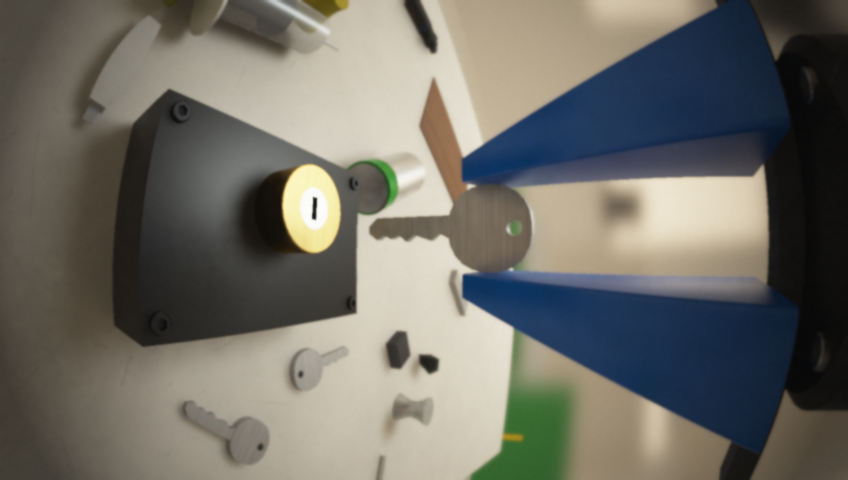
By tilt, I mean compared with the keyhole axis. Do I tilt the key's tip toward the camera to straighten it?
Yes.

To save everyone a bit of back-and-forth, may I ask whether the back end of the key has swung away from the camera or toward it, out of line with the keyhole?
Toward

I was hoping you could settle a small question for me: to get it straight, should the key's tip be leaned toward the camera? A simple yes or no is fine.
Yes

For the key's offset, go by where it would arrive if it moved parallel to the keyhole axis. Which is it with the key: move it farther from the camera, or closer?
Move it closer to the camera, 5.1 mm.

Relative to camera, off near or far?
Far

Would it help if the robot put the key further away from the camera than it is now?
No

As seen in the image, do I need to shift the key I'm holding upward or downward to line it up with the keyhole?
upward

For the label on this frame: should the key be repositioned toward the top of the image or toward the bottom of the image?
Top

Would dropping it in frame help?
No
